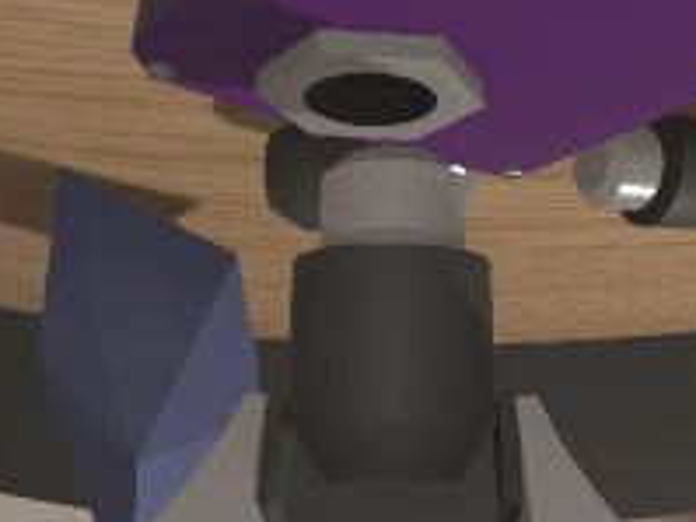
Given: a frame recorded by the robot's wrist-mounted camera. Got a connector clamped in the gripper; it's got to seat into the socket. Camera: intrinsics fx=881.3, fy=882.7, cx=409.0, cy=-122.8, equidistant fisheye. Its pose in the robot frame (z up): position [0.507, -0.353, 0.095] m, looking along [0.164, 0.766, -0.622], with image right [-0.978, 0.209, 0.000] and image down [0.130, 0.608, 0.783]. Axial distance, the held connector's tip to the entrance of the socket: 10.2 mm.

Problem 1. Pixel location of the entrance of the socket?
(370, 101)
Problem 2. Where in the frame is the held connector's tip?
(392, 162)
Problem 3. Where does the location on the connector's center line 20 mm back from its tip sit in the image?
(391, 313)
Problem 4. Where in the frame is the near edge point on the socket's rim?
(370, 72)
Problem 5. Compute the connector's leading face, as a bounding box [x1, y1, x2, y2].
[343, 146, 440, 178]
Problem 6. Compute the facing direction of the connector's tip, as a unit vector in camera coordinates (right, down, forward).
[0.00, -0.79, 0.62]
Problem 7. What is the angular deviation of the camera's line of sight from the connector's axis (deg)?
70.4
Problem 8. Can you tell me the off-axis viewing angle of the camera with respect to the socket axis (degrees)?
66.1
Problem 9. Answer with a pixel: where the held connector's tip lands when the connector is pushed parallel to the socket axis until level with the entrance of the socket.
(392, 92)
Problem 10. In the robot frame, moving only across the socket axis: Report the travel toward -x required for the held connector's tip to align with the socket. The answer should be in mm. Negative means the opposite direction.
-3.7
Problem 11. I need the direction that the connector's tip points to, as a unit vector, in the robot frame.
[0.00, -0.01, -1.00]
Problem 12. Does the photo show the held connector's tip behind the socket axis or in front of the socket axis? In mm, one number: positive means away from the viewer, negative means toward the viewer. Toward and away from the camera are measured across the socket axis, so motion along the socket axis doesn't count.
-3.1
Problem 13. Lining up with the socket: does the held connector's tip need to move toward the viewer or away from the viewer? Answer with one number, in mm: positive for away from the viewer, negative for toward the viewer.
3.1
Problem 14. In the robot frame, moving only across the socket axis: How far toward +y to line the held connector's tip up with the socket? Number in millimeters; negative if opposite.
2.3
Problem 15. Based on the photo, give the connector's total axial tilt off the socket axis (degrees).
0.4
